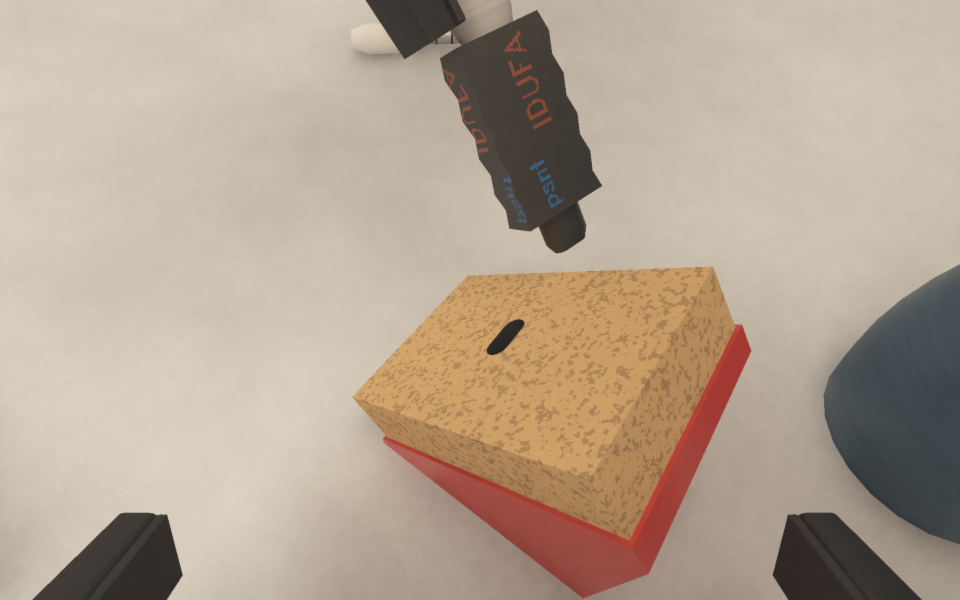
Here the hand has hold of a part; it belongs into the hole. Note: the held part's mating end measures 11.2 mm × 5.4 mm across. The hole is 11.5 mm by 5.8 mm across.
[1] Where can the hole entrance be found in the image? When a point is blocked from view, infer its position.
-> (505, 336)
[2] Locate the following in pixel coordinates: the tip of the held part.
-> (569, 244)
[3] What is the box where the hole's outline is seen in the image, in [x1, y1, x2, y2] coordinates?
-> [486, 319, 524, 355]
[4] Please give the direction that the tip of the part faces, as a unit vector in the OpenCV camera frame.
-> [0.41, 0.83, 0.39]
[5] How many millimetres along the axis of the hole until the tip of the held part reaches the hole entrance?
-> 5 mm
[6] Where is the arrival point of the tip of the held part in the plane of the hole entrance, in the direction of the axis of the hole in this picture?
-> (578, 261)
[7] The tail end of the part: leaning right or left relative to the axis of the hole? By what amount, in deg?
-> right, 6°
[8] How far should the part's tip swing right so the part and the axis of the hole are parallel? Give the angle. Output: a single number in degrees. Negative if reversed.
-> 6
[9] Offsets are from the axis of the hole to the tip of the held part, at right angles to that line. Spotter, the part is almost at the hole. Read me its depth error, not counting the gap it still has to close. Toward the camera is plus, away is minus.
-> -15 mm
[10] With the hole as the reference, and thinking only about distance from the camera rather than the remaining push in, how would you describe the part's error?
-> Further from the camera than the target
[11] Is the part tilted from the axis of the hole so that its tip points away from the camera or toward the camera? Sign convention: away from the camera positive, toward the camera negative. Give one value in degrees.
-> -3
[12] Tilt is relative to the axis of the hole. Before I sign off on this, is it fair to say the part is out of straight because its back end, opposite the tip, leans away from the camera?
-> Yes
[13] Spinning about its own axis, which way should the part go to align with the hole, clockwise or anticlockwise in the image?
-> It should go anticlockwise.
